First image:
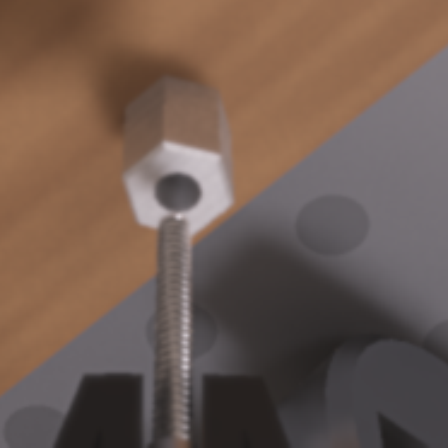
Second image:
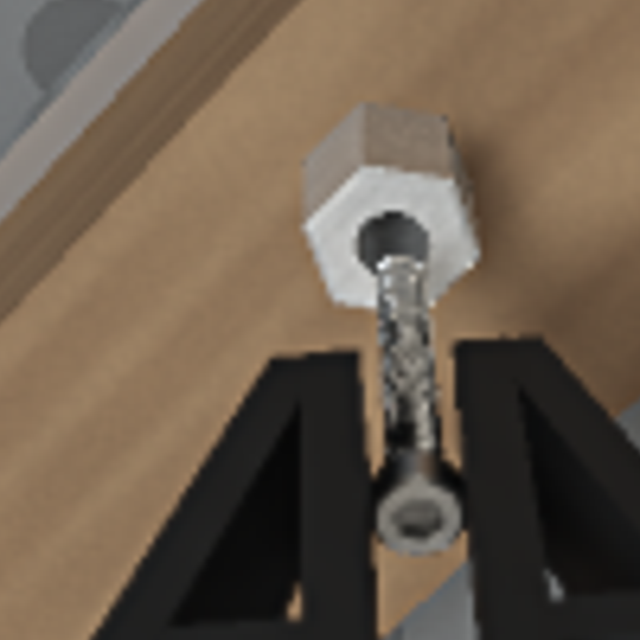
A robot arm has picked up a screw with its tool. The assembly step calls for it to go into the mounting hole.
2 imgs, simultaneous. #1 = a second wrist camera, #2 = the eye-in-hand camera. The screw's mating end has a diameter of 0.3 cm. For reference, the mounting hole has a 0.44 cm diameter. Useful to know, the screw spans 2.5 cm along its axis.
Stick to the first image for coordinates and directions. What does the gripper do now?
It's lined up and straight, so push it straight in.
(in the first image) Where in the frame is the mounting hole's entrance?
(177, 192)
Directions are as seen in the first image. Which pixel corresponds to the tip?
(173, 226)
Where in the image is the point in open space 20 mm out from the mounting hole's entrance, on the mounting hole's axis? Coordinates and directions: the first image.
(177, 384)
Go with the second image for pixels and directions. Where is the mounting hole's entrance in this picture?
(392, 245)
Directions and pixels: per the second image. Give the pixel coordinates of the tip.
(400, 277)
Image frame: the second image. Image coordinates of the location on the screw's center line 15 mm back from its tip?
(411, 412)
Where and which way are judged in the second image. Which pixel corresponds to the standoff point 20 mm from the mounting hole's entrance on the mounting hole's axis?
(405, 422)
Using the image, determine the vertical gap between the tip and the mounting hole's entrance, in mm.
4 mm
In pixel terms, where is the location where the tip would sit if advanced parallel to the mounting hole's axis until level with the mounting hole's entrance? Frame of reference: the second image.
(398, 245)
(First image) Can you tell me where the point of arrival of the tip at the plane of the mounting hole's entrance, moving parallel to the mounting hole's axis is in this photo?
(174, 192)
